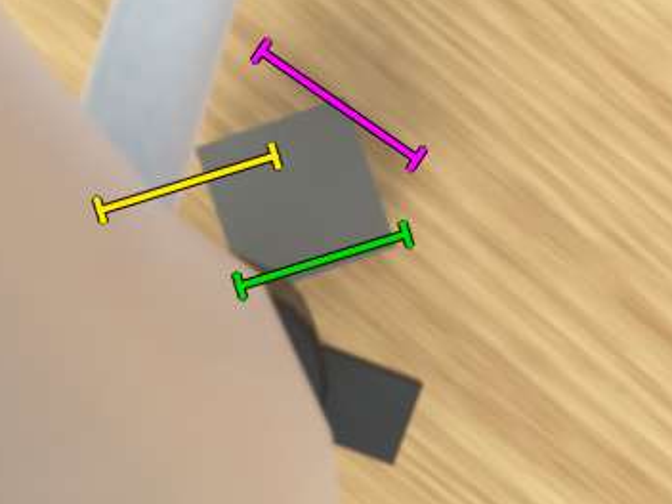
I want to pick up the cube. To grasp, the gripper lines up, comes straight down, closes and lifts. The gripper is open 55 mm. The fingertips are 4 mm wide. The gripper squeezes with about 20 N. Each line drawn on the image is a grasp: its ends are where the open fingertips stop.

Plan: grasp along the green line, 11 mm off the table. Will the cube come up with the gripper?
Yes.
